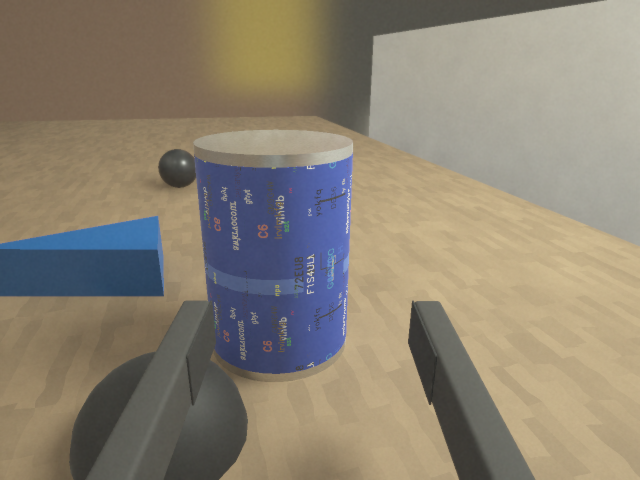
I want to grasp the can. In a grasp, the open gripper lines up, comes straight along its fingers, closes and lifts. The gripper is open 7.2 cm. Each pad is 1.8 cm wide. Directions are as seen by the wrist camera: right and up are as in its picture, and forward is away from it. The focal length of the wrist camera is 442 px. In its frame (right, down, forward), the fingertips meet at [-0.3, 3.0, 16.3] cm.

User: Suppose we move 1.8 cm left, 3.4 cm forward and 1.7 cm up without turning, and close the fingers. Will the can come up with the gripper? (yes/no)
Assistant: no
